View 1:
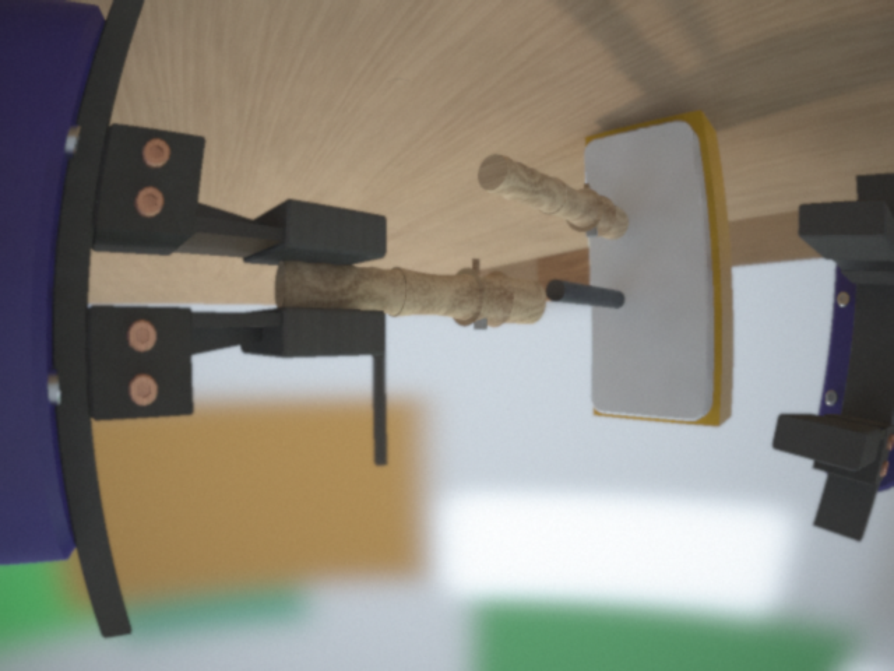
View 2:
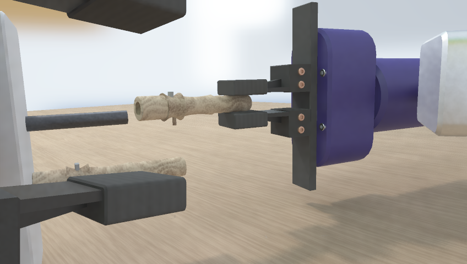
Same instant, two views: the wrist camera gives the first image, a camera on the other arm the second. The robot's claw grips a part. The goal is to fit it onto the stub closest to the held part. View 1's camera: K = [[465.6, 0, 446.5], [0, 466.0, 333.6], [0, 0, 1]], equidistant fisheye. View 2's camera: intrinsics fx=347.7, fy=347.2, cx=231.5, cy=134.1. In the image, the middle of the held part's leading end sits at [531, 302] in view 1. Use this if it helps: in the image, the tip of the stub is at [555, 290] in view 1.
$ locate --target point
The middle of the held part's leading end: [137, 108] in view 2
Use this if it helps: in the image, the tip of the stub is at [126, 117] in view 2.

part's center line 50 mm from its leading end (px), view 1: [369, 290]
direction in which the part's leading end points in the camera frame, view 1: [0.82, 0.01, 0.57]
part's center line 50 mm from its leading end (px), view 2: [219, 104]
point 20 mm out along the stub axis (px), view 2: [166, 114]
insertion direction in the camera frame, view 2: [-0.90, 0.09, -0.43]
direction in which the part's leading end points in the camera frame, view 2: [-0.81, 0.10, -0.58]
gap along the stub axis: 6.4 mm
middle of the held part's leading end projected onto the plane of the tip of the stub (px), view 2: [125, 109]
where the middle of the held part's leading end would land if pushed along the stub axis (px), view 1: [543, 303]
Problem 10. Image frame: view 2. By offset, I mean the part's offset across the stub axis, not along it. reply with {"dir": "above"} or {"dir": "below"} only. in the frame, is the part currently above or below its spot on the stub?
{"dir": "above"}
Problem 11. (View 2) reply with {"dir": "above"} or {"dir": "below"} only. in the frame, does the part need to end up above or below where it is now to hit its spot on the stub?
{"dir": "below"}
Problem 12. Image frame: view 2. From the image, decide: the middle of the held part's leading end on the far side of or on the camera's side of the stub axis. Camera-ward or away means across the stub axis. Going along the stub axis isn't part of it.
far side
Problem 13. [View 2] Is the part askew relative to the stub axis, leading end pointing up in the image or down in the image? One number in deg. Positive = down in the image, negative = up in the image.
0
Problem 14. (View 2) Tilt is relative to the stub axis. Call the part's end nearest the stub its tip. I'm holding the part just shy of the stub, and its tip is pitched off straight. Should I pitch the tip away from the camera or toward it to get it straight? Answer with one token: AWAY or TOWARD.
AWAY
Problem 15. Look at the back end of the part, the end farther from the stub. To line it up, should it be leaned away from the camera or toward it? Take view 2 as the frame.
Toward it
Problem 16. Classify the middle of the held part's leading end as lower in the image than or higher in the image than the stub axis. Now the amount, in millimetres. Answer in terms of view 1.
lower, 4.1 mm
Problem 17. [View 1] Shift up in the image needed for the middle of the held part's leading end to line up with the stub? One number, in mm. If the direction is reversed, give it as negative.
+4.1
